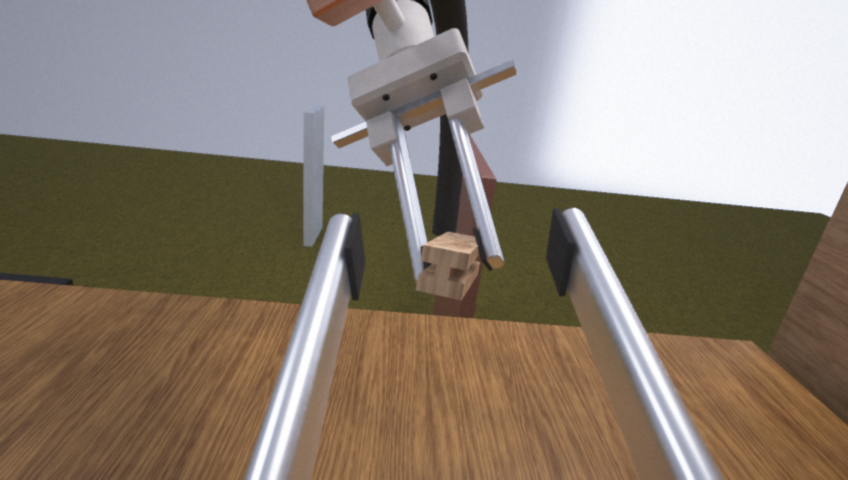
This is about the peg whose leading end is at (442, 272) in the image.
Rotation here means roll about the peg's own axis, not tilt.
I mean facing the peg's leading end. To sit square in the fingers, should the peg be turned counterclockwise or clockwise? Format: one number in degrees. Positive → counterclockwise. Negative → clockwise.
+29
